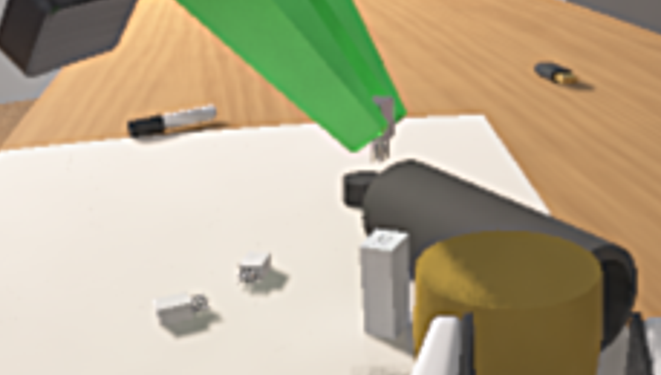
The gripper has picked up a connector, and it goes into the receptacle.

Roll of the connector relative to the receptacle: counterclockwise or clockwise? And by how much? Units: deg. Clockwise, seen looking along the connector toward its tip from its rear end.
Can't tell exactly from this view: somewhere between 43° clockwise and 22° counterclockwise. A closer look or another angle would help.
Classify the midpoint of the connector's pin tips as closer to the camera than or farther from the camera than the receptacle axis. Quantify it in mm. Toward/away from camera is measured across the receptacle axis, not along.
Can't tell exactly from this view: somewhere between 7.0 mm closer and 3.0 mm farther. I'd look again from closer, or from another side.
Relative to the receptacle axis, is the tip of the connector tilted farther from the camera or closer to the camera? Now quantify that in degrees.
Hard to tell from this view: somewhere between 5° closer and 23° farther. A closer look or another angle would help.
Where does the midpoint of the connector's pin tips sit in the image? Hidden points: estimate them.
(380, 160)
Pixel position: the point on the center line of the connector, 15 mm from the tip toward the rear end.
(378, 110)
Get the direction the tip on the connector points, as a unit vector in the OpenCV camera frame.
[-0.02, 0.90, 0.43]
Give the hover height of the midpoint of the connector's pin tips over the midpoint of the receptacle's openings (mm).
25.5 mm
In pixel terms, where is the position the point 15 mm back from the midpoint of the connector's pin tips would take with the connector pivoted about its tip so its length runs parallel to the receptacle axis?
(378, 110)
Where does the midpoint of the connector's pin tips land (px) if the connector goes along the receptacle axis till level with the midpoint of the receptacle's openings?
(383, 239)
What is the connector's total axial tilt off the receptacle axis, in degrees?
0°
